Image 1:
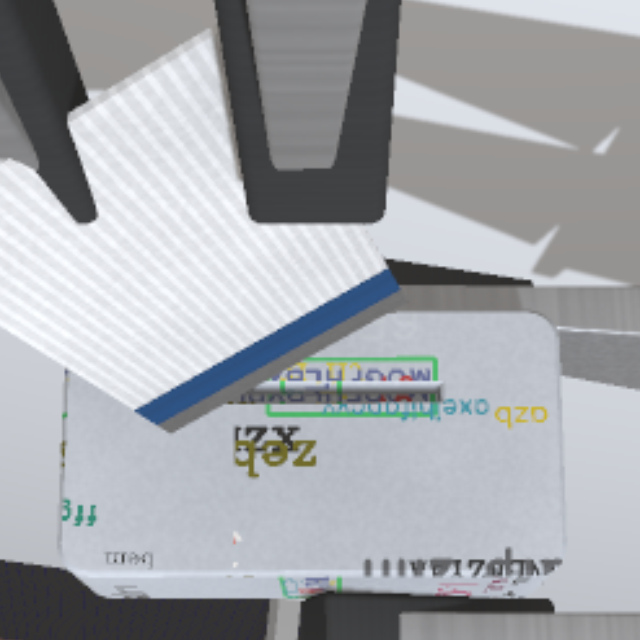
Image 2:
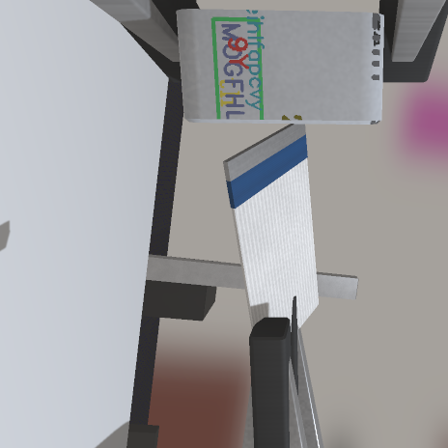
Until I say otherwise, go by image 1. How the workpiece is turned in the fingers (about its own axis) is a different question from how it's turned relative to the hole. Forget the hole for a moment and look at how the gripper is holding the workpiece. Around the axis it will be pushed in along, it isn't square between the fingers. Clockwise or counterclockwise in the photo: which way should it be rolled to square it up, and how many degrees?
clockwise, 26 degrees
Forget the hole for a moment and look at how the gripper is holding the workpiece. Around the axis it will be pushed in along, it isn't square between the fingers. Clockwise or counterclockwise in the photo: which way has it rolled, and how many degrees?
counterclockwise, 26 degrees
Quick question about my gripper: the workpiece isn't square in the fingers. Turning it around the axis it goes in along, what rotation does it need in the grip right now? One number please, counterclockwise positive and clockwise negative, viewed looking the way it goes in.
-26°
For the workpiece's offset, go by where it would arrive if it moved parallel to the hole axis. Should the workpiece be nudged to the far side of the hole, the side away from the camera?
No
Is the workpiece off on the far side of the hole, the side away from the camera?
Yes
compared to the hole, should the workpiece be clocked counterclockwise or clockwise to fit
clockwise
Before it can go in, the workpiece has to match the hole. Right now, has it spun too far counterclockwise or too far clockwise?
counterclockwise
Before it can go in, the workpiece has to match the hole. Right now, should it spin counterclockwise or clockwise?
clockwise
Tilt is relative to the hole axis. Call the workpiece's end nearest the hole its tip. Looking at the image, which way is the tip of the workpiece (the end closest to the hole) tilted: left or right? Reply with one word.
right
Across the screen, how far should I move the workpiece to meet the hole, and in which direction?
1.8 mm to the right
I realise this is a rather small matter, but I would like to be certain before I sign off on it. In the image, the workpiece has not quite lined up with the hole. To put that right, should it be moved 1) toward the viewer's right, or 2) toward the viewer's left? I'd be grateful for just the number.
1
